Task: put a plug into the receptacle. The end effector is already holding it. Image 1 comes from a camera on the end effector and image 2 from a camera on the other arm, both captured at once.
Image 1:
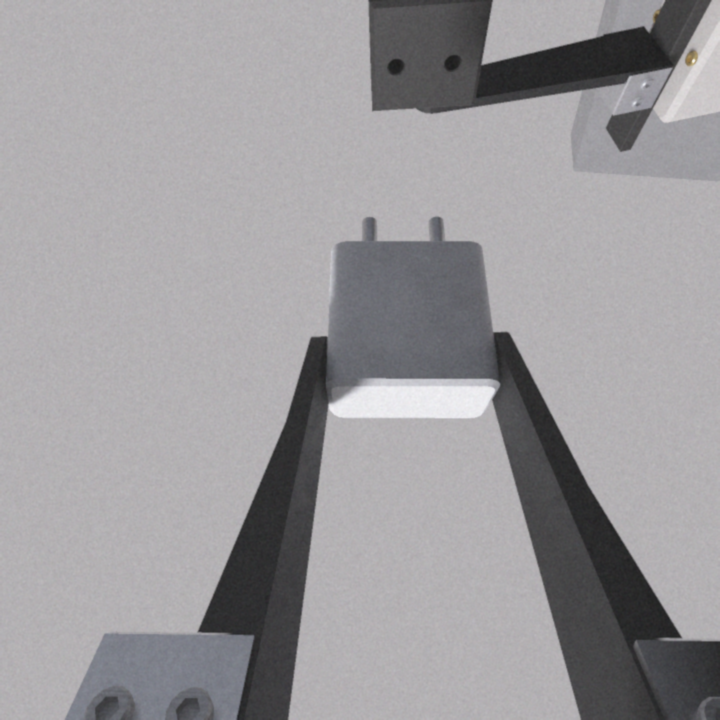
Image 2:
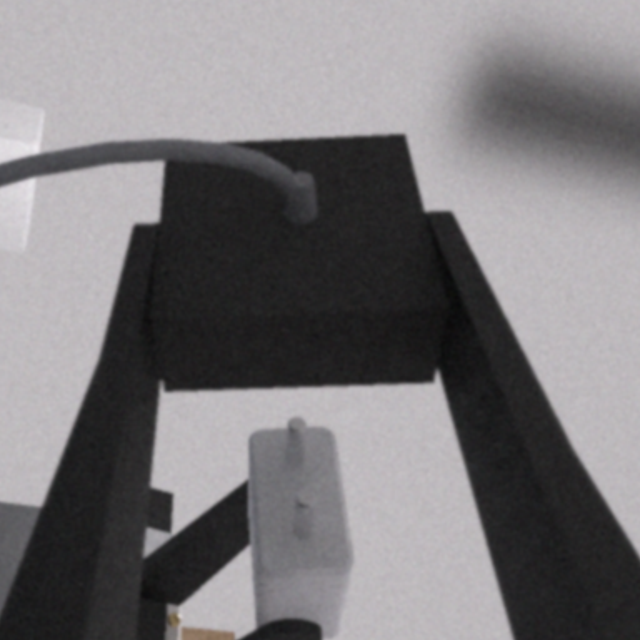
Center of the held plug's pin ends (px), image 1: [402, 220]
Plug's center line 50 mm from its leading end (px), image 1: [409, 378]
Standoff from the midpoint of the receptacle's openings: 6.43 cm
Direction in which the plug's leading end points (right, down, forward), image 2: [-0.03, -0.67, -0.74]
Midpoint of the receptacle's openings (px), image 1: [424, 65]
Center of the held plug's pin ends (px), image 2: [301, 459]
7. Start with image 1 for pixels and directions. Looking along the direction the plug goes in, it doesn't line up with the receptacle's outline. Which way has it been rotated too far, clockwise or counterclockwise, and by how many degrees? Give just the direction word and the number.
clockwise 2.3
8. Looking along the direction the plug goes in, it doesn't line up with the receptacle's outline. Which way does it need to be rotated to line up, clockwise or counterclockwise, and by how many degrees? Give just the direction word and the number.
counterclockwise 2.3
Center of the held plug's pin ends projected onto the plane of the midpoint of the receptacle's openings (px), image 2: [305, 246]
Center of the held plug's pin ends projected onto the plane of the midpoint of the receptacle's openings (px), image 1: [391, 71]
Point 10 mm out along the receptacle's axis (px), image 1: [426, 85]
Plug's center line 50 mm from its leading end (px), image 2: [293, 559]
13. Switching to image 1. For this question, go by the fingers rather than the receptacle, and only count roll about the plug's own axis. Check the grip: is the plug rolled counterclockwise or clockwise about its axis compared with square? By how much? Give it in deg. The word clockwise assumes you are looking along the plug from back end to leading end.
Clockwise, 2.9 degrees
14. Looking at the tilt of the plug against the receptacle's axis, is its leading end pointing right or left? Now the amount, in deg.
Right, 1.4 degrees
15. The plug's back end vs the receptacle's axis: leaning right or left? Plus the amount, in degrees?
Left, 1.4 degrees
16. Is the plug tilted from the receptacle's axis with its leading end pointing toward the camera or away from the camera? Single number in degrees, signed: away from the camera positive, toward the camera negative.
2.0
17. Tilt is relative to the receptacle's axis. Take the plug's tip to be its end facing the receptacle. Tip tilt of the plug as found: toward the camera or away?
As found, the tip is tilted 2.0° away from the camera.
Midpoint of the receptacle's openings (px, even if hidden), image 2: [300, 294]
